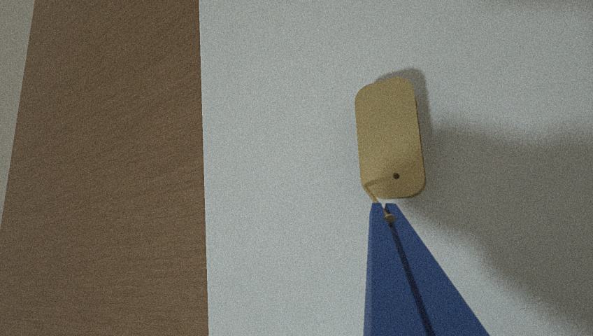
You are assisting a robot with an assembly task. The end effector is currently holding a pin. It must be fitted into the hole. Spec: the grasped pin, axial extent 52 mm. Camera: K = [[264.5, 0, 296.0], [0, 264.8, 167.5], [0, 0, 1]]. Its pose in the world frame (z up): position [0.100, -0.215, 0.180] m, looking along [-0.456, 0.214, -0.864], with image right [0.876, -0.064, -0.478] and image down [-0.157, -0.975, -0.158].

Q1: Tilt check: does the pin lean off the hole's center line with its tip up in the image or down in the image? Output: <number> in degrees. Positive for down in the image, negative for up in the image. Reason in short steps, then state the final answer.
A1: Tip at (363, 185)
50 mm back along its center line: (388, 219)
If it were straight, that would be at (333, 174)
The difference has a component of 45.9 px down in the image
At about 2.38 px/mm, that's 45.9 / 2.38 = 19.3 mm
Its rear end leans asin(19.3 / 50) = 23° that way, so its tip points up in the image
=> -23
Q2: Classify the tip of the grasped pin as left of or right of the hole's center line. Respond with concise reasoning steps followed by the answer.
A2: Tip at (363, 185), hole at (396, 176)
Gap along the axis ≈ 0.2 mm
Pushed straight in, it lands at (363, 185)
Its miss has a component of 33.0 px left
Scale that way ≈ 1.77 px/mm
Offset = 33.0 / 1.77 = 18.6 mm
=> Left
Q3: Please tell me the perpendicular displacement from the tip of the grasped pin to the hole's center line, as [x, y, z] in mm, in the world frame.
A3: [19.0, 3.1, 0.0]
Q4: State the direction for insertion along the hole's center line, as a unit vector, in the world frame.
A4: [0.00, 0.00, -1.00]
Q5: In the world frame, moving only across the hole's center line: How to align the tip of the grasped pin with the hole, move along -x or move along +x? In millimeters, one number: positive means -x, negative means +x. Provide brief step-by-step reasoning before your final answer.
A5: Move right ≈ 18.7 mm, along [1.00, -0.07, 0.00]
Move down in the image ≈ -4.5 mm, along [-0.07, -1.00, 0.00]
x: 18.7 × 1.0 + -4.5 × -0.07 = 19.0 mm
=> -19.0
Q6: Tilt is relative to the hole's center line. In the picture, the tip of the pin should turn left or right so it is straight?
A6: right
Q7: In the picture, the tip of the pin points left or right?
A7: left
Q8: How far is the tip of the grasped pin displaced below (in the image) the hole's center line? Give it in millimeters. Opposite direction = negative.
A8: 4.5
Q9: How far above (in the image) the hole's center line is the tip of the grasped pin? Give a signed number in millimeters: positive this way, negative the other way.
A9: -4.5
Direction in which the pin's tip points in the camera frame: [0.04, -0.21, 0.98]
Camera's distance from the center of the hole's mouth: 16.0 cm
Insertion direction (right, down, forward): [0.48, 0.16, 0.86]
